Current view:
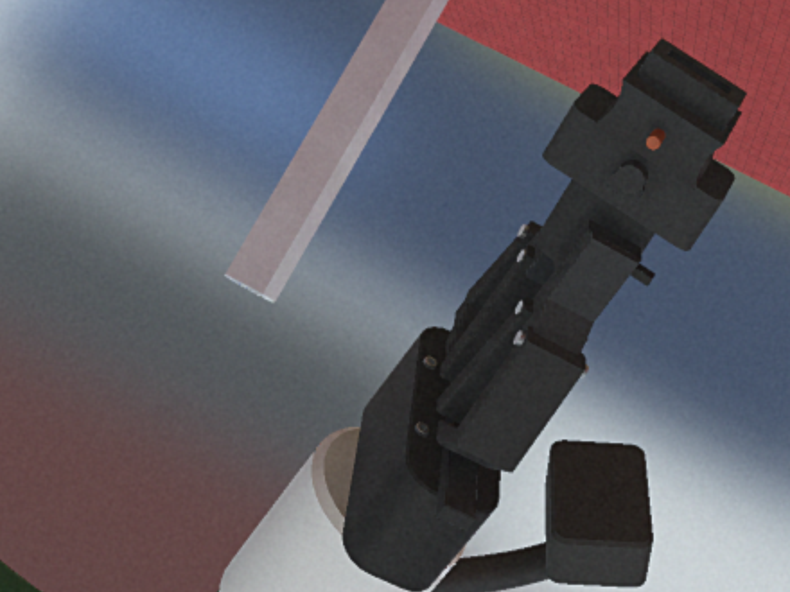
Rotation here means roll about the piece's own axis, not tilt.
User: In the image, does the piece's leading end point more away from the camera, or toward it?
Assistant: toward
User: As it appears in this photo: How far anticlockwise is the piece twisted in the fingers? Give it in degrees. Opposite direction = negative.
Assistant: -19
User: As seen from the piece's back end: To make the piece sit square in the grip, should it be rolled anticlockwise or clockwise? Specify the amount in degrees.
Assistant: clockwise, 19°
